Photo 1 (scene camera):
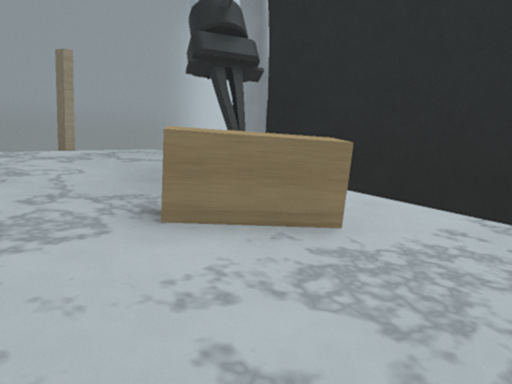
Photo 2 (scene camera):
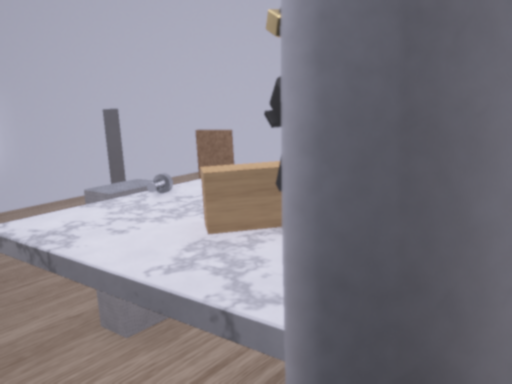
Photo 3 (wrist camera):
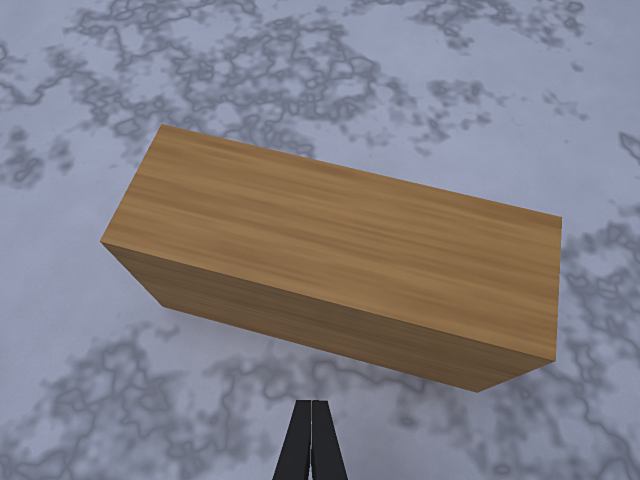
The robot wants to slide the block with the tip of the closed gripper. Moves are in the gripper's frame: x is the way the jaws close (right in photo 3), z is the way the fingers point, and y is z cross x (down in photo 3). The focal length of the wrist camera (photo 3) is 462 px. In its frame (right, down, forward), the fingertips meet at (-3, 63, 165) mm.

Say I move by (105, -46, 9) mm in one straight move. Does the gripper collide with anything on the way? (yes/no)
yes

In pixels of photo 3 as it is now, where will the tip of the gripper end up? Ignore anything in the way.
(609, 291)

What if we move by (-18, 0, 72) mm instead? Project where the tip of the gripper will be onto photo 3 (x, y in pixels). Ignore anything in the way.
(278, 330)

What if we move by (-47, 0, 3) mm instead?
(181, 408)

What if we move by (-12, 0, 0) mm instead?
(279, 415)

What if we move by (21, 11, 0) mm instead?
(369, 444)
